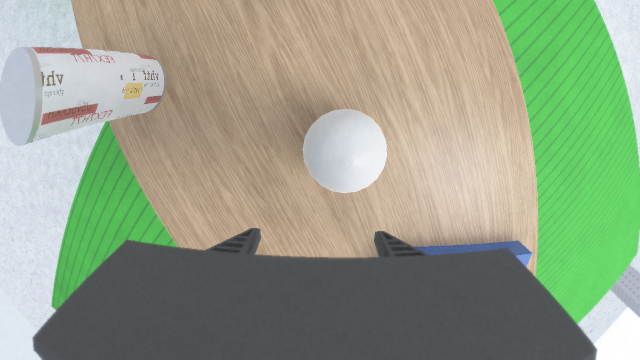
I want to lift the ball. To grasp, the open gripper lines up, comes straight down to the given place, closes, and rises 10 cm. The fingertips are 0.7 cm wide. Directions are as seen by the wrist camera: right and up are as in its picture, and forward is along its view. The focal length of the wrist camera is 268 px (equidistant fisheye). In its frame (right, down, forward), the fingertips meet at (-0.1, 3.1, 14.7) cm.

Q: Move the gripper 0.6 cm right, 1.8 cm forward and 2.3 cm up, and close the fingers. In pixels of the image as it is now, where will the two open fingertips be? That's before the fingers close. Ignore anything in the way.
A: (276, 191) and (379, 193)

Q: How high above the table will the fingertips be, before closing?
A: 5.9 cm

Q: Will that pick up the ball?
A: No.

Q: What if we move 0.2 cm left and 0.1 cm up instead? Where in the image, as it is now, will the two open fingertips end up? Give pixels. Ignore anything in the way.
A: (257, 231) and (370, 234)

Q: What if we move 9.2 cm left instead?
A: (132, 225) and (215, 233)
